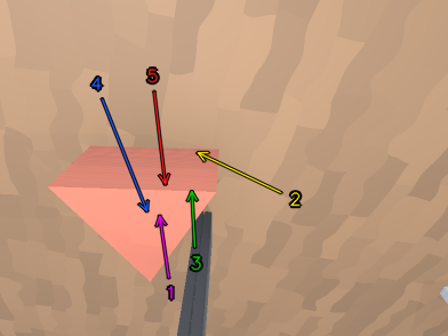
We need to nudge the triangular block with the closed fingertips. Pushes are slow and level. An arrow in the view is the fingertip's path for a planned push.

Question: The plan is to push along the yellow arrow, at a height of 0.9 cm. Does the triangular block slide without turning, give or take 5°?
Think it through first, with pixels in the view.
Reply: The push goes from (281, 192) to (198, 152).
In the view, it goes mostly left.
The center of mass is at (149, 199). Projected to the push's height, it's at (153, 190).
The push's line passes above the center of mass.
Pushing left, above the center of mass, turns it counterclockwise.
Answer: No
